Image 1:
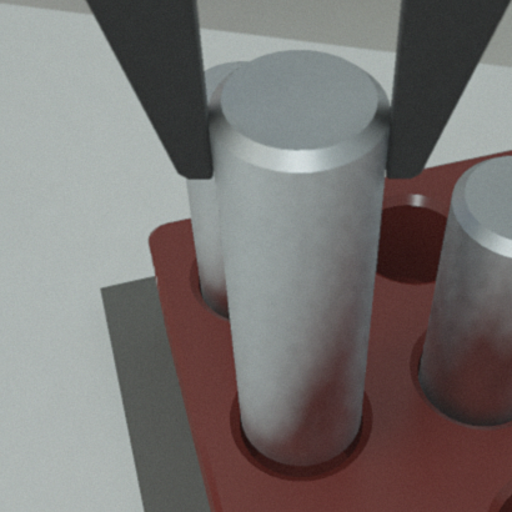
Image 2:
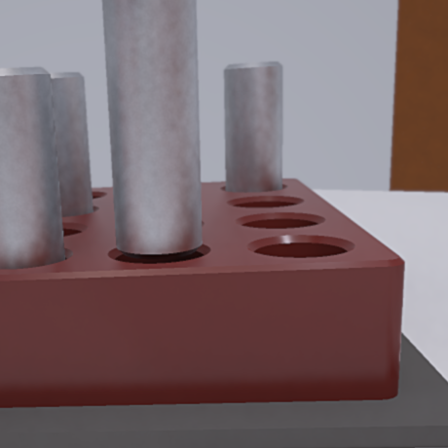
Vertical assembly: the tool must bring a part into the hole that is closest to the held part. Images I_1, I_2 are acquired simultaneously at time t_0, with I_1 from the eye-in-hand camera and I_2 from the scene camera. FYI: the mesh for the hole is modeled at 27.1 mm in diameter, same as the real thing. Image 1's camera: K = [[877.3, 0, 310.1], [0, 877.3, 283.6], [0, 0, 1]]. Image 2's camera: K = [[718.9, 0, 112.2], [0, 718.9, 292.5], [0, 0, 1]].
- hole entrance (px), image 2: (158, 251)
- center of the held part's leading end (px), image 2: (159, 250)
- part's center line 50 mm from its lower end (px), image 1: (300, 267)
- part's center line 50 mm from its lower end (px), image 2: (152, 77)
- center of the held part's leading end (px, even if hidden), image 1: (301, 416)

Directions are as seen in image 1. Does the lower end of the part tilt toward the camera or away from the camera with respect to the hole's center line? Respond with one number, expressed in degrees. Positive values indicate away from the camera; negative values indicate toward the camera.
0
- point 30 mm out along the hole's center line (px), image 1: (301, 335)

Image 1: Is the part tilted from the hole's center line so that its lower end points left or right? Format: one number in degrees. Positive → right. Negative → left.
0
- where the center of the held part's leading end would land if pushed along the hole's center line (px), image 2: (159, 251)
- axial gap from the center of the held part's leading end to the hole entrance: 0.2 mm
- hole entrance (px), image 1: (301, 415)
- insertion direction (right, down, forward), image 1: [-0.01, 0.63, 0.78]
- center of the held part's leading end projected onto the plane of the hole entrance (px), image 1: (301, 416)

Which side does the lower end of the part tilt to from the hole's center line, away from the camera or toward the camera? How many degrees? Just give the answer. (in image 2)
0 deg
